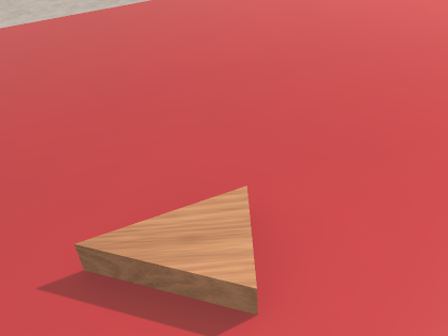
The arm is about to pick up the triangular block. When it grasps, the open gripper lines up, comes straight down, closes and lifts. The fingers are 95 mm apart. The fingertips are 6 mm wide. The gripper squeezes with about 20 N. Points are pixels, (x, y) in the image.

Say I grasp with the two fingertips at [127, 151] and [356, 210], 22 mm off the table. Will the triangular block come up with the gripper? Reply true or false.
false
